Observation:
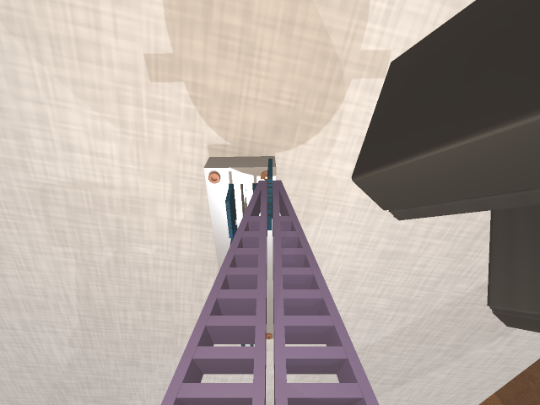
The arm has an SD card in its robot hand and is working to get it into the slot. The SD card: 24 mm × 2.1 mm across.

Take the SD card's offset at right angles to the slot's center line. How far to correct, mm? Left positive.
14.3 mm
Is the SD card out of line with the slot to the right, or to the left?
right
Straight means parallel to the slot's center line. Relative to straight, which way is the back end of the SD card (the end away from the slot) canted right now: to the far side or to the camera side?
Camera side
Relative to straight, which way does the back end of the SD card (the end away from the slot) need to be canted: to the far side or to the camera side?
Far side
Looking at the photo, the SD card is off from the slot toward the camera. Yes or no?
Yes
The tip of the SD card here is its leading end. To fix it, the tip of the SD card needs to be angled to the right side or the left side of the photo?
It needs to be angled to the left side.
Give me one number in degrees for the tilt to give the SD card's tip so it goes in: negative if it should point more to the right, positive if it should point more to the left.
+3°
